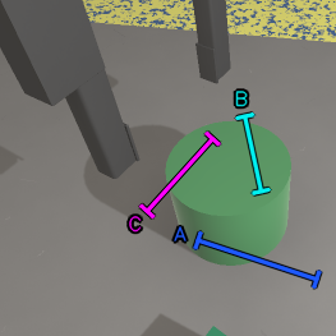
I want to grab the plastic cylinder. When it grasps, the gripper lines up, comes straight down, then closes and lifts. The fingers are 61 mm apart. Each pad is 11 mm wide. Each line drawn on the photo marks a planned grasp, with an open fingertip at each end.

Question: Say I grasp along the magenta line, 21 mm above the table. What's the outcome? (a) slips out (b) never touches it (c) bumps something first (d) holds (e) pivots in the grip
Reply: a
